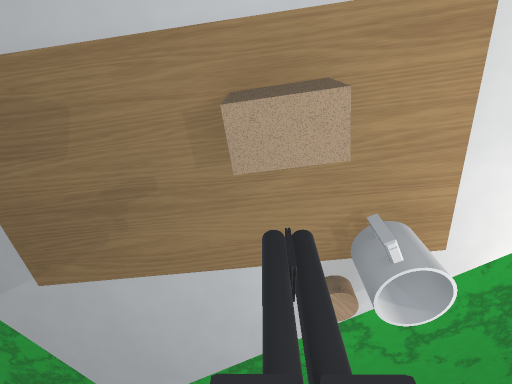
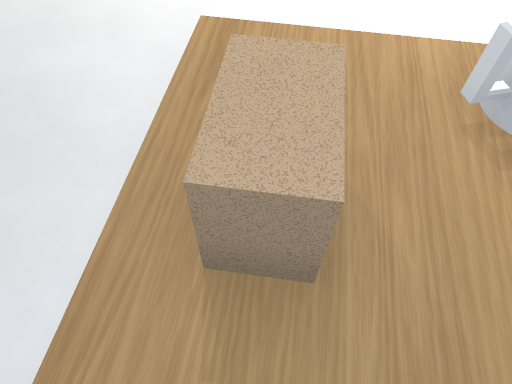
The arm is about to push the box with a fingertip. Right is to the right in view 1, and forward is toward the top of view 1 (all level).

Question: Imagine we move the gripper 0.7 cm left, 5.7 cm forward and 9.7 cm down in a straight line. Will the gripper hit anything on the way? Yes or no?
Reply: No
